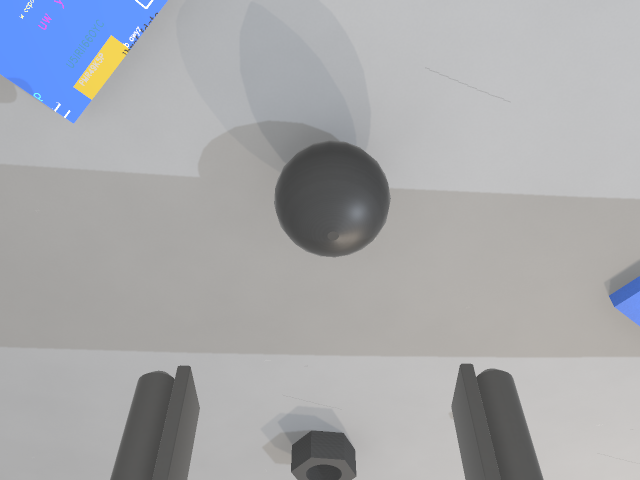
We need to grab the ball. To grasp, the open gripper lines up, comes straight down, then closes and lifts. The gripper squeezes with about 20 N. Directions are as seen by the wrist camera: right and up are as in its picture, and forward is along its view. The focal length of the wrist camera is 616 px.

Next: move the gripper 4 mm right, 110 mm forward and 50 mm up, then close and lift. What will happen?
It's held firmly, and lifts cleanly.

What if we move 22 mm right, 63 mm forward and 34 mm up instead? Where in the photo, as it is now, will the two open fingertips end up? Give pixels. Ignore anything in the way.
[316, 216] and [483, 215]

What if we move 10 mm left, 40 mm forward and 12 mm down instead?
[189, 396] and [381, 395]
